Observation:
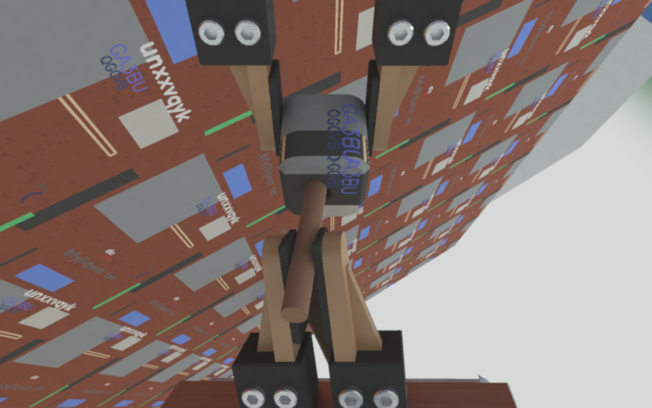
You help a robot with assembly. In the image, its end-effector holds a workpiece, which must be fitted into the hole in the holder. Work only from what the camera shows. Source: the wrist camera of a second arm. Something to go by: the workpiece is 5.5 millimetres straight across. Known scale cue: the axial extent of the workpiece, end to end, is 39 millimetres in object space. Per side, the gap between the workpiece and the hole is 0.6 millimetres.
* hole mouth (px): (318, 194)
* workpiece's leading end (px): (316, 188)
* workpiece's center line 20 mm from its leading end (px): (306, 245)
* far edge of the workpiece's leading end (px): (316, 196)
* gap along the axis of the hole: 1.0 mm
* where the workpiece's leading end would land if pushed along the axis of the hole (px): (316, 185)
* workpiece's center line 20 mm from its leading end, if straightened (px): (315, 258)

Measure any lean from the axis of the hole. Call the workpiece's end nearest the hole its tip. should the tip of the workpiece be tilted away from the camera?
no

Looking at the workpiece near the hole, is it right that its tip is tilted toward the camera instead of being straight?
No

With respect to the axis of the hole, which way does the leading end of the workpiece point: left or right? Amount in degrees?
6° right

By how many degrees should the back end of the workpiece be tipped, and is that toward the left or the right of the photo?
6°, toward the right.

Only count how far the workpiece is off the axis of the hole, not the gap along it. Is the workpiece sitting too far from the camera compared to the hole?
No

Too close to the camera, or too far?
Too close.
